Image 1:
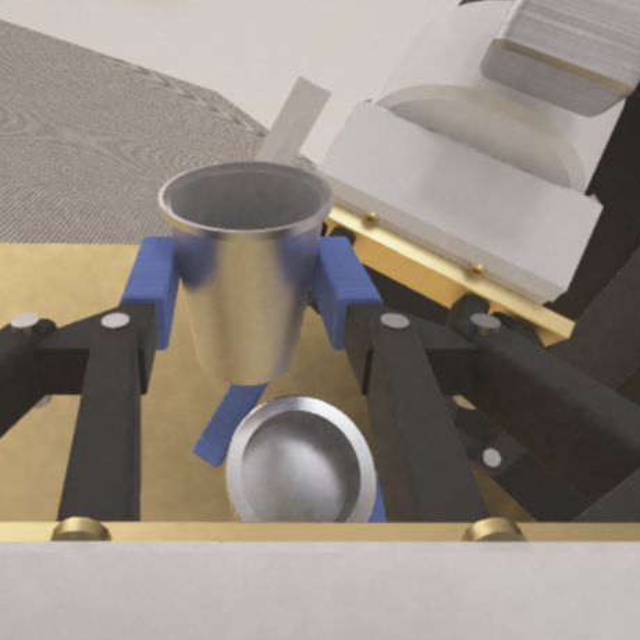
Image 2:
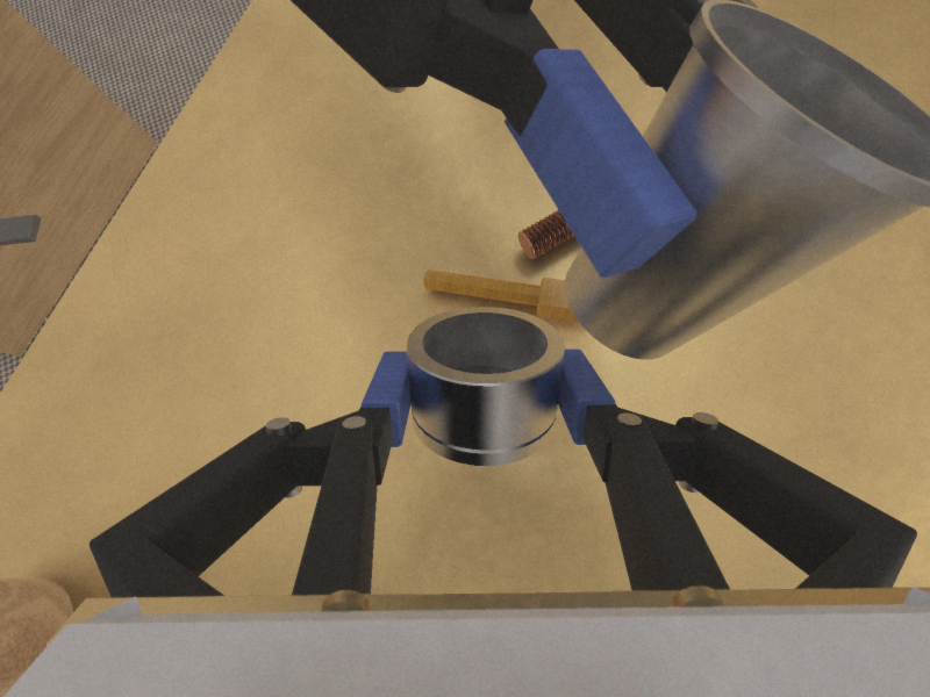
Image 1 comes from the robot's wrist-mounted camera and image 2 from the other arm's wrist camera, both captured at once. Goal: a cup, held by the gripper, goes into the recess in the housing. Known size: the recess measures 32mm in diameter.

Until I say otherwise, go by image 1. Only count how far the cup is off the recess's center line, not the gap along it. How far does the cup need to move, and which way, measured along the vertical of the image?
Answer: 28.3 mm toward the bottom
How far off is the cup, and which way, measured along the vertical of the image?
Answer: 28.3 mm toward the top
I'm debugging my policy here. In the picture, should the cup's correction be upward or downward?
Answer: Downward
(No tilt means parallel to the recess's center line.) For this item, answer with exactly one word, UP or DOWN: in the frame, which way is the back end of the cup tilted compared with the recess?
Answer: UP
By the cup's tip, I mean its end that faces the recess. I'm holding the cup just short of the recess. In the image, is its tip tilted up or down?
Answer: Down
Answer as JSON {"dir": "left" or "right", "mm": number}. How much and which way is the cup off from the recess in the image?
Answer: {"dir": "left", "mm": 14.4}
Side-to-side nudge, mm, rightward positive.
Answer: 14.4 mm
